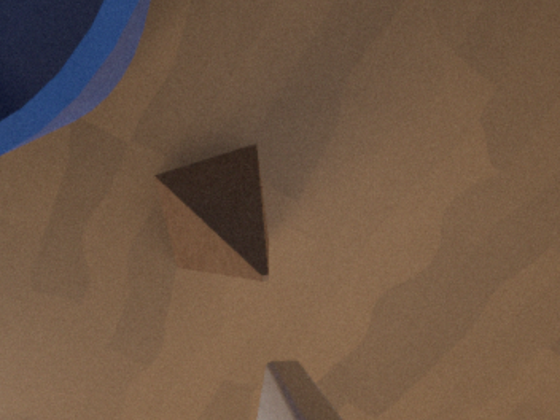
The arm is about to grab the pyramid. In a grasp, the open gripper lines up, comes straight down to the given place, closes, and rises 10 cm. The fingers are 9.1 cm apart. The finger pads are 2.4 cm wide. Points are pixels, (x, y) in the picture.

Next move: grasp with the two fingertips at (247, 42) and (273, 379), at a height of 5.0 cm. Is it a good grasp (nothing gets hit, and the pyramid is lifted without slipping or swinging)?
Yes.
